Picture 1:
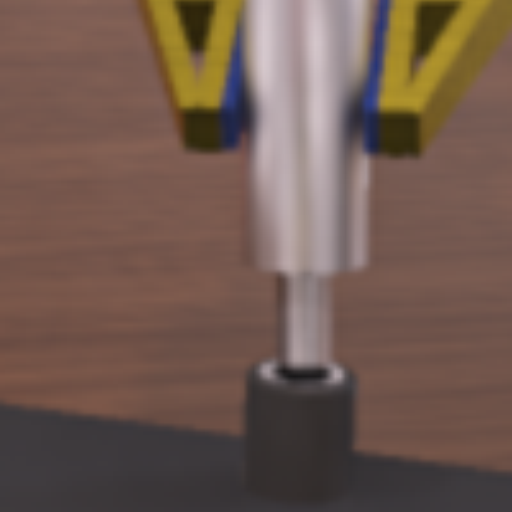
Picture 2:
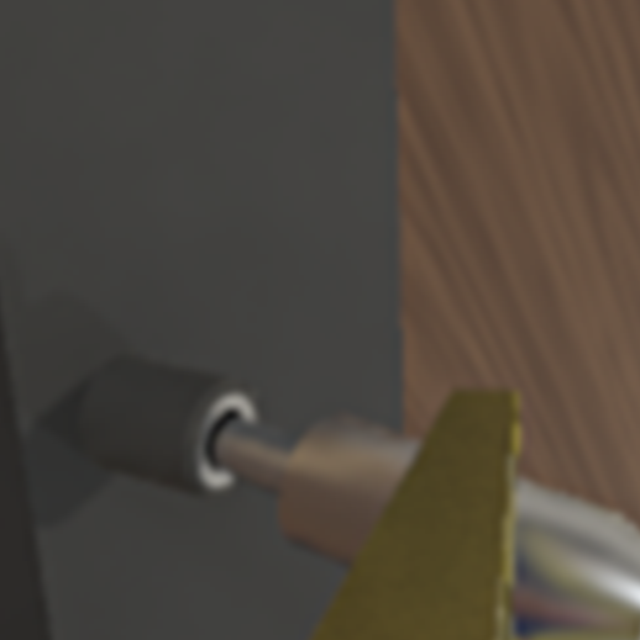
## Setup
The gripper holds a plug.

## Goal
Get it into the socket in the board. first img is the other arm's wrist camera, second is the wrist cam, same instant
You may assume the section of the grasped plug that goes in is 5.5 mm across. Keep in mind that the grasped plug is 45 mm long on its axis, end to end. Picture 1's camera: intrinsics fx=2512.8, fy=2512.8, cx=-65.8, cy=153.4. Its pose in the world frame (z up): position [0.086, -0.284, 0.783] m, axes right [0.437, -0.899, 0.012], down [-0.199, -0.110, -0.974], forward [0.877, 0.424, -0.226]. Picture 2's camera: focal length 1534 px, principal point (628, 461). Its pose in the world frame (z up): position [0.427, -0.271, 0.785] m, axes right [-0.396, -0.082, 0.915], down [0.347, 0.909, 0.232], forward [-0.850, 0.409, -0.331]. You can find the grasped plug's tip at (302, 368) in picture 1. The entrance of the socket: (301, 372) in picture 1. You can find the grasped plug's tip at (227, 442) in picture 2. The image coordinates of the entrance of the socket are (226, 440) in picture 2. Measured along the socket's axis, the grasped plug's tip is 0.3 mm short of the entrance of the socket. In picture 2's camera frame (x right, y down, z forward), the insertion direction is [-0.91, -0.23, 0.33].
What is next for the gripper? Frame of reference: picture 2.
Swing the plug's back end 4.9° up in the image and 2.0° away from the camera, pivoting on its leading end. Then guide it straight in.
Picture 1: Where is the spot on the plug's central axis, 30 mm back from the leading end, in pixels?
(305, 74)
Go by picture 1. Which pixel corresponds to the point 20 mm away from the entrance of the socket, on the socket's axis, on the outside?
(310, 181)
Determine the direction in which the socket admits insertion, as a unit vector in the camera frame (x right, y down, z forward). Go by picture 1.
[-0.01, 0.97, 0.23]
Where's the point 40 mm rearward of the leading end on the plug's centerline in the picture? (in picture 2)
(607, 592)
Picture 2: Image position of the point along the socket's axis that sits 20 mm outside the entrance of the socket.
(415, 492)
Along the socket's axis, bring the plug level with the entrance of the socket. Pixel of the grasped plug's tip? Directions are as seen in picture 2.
(224, 442)
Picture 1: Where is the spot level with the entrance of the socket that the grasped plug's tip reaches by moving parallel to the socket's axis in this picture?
(302, 372)
